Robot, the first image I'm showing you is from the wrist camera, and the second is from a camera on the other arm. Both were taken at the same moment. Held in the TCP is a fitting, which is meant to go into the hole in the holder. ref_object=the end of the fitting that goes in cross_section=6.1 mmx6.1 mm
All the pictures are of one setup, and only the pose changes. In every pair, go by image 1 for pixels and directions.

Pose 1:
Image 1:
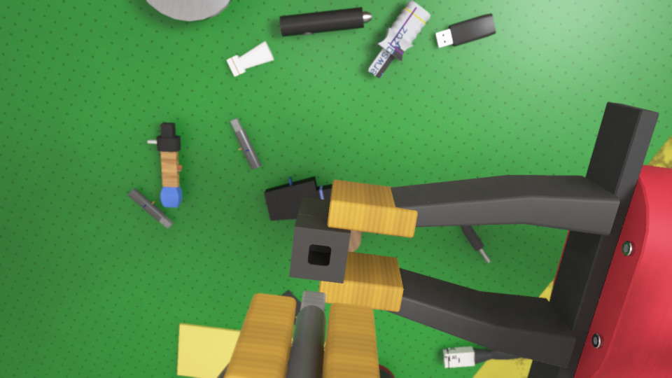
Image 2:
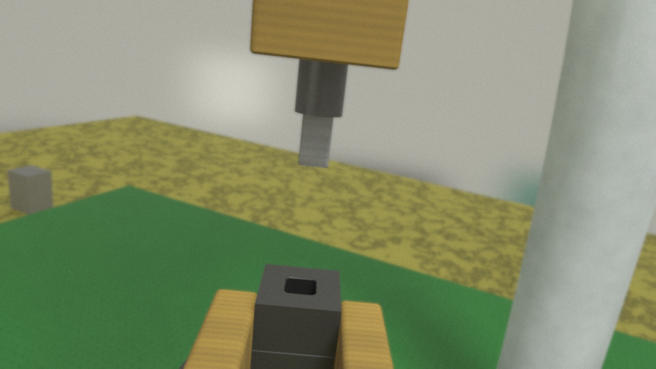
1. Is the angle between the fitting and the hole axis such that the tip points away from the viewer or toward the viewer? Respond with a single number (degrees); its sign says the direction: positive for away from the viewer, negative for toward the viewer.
0.0
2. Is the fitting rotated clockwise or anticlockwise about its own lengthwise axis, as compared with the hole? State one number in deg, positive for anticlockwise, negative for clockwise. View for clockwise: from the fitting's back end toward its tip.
0.0
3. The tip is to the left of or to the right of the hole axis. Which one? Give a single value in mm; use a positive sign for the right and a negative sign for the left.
0.0
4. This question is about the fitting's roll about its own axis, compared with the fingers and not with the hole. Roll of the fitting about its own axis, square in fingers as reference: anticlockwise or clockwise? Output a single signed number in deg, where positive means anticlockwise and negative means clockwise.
0.0

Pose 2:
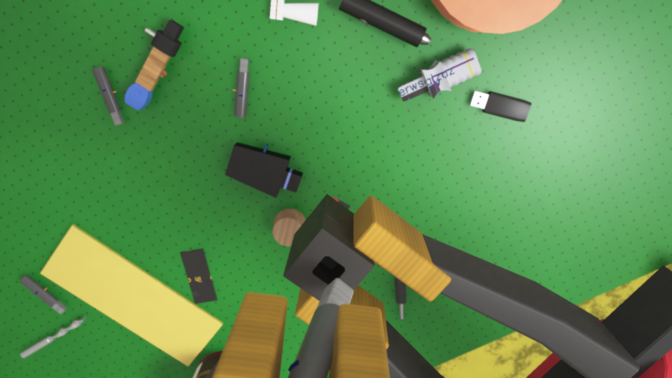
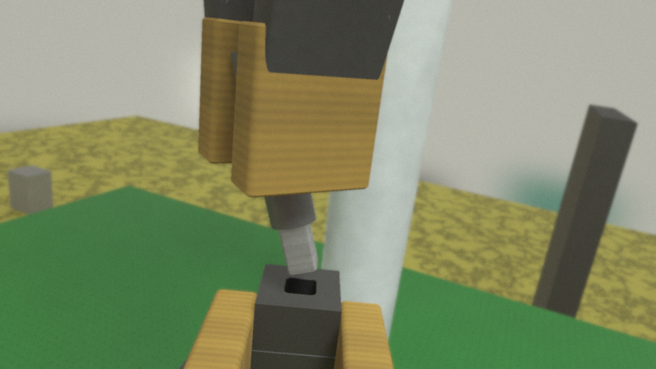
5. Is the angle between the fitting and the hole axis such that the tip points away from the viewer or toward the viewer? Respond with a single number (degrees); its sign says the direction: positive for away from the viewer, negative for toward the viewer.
-12.6
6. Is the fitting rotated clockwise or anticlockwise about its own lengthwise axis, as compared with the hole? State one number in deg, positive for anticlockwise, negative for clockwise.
-1.4
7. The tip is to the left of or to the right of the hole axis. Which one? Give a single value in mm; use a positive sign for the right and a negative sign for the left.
3.2
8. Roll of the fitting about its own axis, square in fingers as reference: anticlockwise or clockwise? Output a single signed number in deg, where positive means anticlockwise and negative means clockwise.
-30.5

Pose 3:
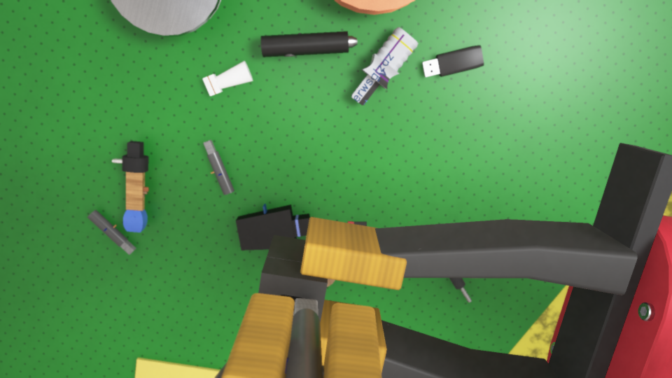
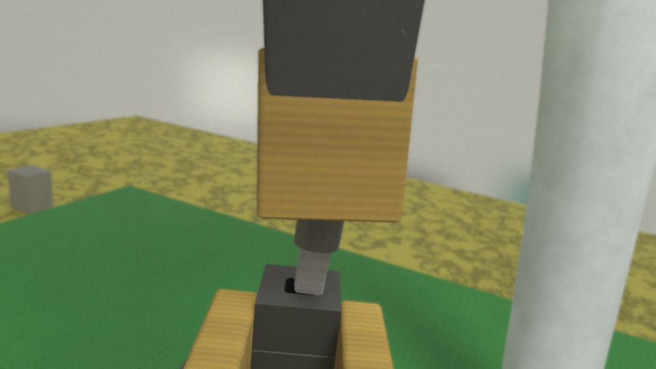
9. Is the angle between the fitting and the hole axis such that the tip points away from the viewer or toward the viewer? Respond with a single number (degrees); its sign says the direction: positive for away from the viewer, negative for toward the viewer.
3.8
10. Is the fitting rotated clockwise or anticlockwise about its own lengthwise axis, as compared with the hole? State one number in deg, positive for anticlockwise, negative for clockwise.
2.9
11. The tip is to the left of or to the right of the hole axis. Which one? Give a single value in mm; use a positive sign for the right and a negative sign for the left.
4.4
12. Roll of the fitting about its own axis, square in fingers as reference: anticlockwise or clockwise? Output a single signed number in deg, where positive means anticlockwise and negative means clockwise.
0.2

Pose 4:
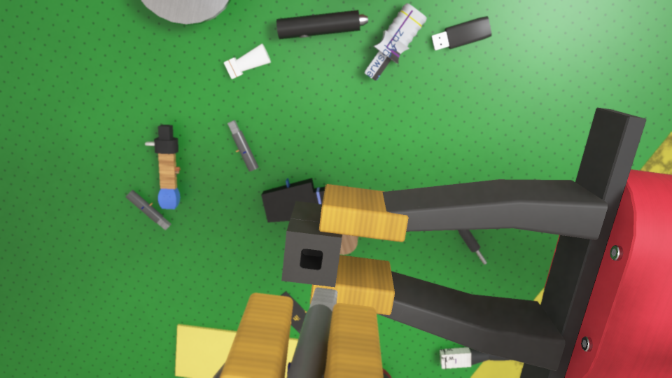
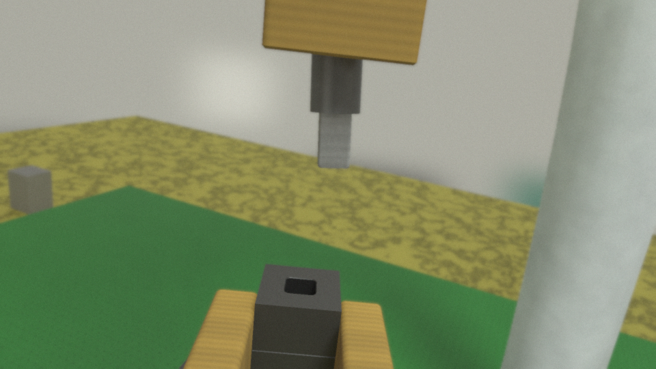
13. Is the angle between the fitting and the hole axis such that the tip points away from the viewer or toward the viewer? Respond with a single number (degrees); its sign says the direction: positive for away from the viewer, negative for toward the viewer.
-4.1
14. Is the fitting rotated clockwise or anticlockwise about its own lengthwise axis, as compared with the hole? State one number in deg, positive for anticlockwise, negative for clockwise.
2.0
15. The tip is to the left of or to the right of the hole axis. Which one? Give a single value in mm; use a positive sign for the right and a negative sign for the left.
5.6
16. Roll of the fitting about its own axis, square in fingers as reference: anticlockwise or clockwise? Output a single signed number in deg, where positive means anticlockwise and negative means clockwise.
2.2

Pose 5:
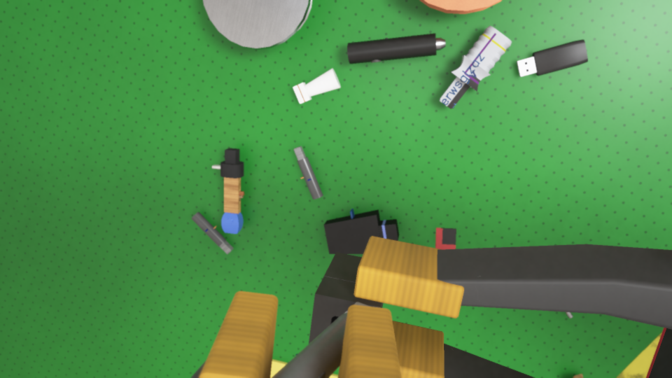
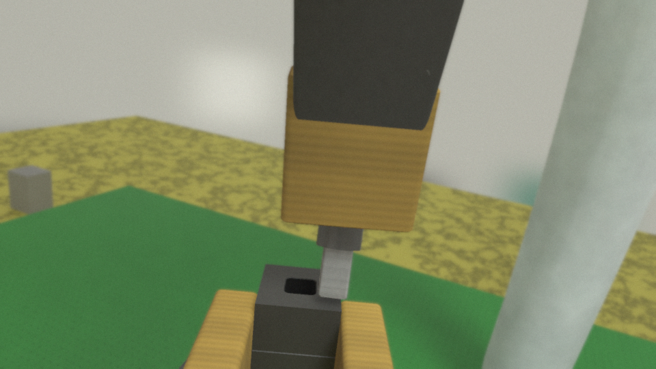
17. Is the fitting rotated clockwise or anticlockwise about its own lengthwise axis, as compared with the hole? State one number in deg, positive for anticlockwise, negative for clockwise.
0.0
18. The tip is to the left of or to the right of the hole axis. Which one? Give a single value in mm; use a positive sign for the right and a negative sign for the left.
4.5
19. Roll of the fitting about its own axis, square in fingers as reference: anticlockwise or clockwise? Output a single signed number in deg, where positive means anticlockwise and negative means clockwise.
-0.7

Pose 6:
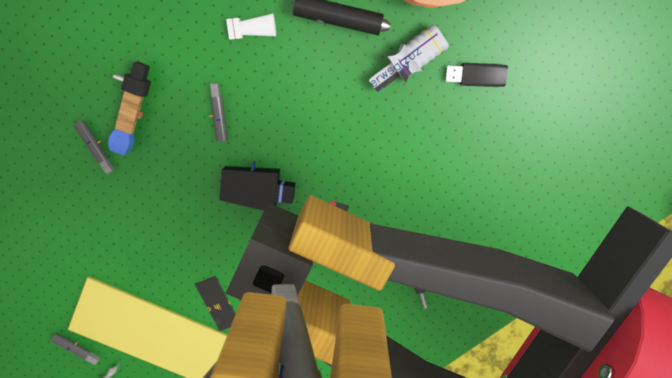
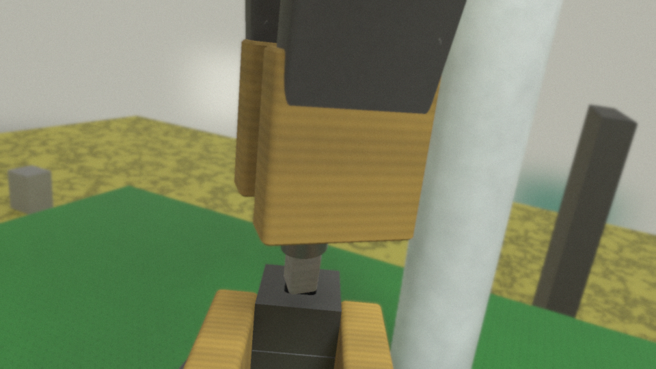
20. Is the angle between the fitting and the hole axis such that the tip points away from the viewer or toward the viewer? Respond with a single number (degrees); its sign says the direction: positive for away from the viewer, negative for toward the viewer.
-1.9
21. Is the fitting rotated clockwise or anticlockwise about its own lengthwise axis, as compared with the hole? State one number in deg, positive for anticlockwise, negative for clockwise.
19.2
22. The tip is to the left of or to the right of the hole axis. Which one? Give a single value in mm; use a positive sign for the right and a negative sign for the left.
4.7
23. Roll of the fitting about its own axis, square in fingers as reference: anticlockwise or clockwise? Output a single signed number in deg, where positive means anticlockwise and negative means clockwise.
0.2
